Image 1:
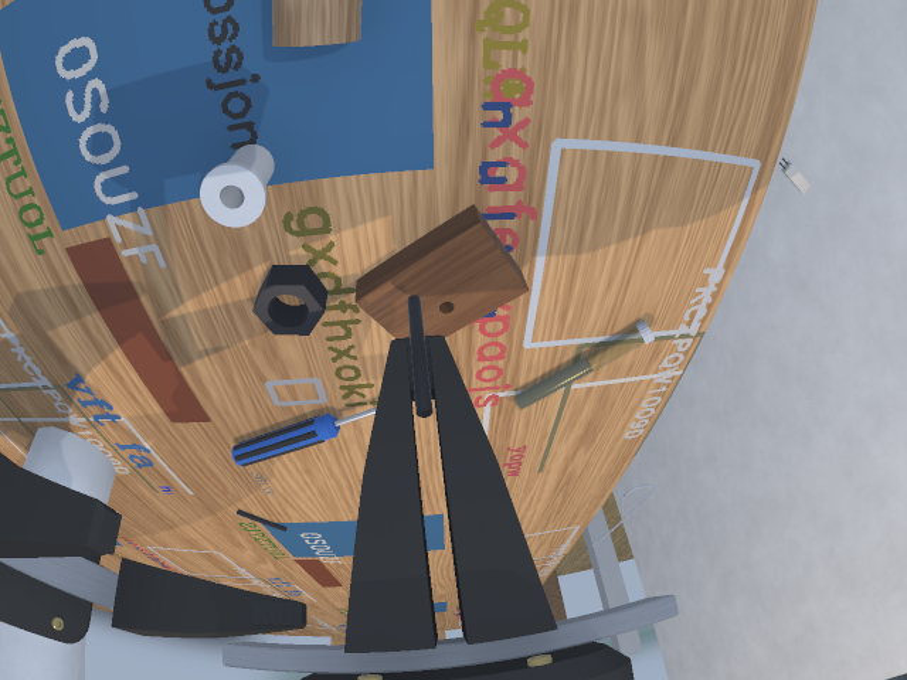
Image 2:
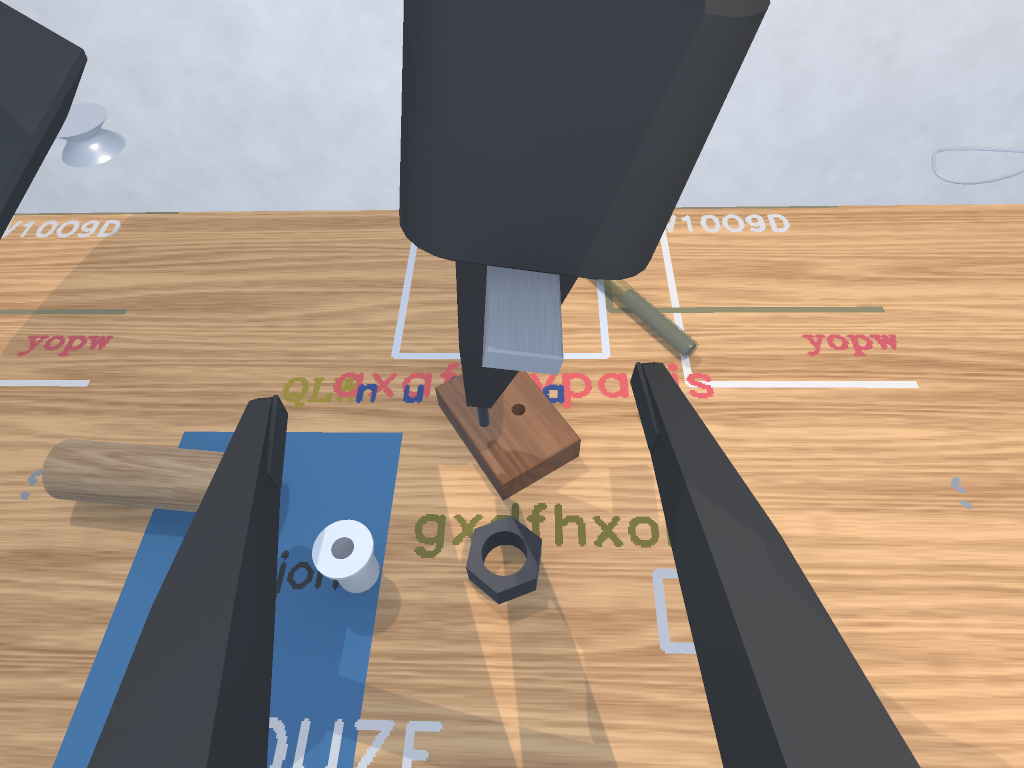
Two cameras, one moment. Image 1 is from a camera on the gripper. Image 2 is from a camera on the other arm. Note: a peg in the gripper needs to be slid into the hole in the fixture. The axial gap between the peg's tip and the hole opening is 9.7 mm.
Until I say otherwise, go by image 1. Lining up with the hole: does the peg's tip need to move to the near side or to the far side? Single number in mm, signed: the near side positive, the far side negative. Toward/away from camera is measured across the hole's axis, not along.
-14.1
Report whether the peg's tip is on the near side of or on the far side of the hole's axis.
near side
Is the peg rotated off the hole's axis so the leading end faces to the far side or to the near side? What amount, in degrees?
0°
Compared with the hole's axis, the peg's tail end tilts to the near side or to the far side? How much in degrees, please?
0°
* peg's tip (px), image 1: [413, 299]
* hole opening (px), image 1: [446, 307]
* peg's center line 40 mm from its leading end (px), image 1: [422, 388]
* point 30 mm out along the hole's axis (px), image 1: [456, 364]
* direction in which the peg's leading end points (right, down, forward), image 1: [-0.12, -0.70, 0.70]
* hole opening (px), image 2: [518, 409]
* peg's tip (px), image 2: [484, 422]
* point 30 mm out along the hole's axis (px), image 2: [516, 366]
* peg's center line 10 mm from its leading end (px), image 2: [482, 408]
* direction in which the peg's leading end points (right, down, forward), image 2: [0.03, 0.59, 0.81]
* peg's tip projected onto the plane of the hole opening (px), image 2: [485, 435]
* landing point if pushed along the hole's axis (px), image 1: [412, 283]
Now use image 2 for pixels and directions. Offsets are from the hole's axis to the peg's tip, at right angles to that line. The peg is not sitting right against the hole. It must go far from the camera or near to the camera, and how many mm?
Far from the camera, by 11.2 mm.
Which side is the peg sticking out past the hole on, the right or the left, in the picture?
left
